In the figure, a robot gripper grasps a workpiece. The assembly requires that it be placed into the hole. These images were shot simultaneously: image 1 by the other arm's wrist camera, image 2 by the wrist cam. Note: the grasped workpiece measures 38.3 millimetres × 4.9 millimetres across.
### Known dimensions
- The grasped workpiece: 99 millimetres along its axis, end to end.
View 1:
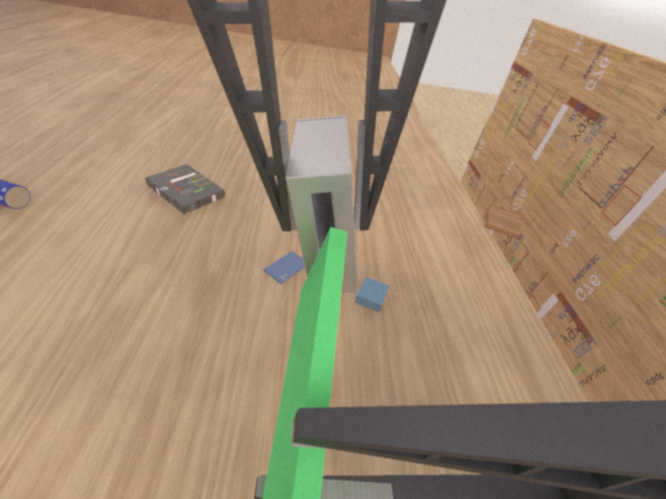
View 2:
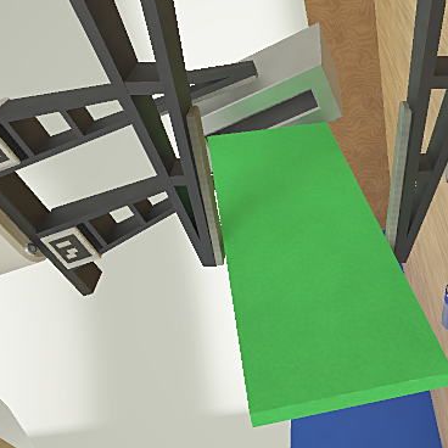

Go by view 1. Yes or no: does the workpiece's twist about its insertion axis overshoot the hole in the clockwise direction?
Yes
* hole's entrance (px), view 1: (327, 244)
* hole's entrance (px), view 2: (260, 122)
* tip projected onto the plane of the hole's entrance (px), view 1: (321, 250)
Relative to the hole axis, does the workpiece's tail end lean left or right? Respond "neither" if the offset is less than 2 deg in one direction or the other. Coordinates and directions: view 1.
left
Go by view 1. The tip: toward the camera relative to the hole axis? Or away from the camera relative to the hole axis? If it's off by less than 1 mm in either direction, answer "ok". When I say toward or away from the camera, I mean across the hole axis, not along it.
away
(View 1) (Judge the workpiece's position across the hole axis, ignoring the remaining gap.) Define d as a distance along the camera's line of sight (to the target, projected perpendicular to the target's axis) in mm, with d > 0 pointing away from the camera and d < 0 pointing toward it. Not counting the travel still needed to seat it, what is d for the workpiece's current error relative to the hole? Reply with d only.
2.6
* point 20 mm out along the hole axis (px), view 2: (255, 152)
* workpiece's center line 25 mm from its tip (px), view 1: (309, 338)
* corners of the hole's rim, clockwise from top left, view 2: (203, 137), (311, 90), (318, 107), (213, 152)
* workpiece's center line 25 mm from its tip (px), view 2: (282, 178)
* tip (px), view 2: (268, 135)
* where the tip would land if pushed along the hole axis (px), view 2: (269, 126)
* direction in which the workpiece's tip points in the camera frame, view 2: [-0.22, -0.71, 0.67]
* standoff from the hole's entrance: 6.9 mm
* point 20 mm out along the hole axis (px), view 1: (327, 290)
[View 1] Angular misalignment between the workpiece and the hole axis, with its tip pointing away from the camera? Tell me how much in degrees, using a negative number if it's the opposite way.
-11
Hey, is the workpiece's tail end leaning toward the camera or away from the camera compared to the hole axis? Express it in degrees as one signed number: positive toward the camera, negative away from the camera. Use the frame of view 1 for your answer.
-11
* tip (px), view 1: (321, 264)
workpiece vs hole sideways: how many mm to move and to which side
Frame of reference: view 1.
2.1 mm, right
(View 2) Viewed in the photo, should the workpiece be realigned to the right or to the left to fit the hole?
Left
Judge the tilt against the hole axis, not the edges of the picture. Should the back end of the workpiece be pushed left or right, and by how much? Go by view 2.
Left, 13°
